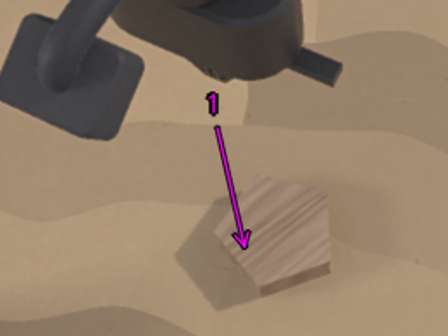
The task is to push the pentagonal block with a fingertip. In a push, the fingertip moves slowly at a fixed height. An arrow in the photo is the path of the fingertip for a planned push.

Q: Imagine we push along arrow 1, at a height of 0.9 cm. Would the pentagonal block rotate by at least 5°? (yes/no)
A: yes
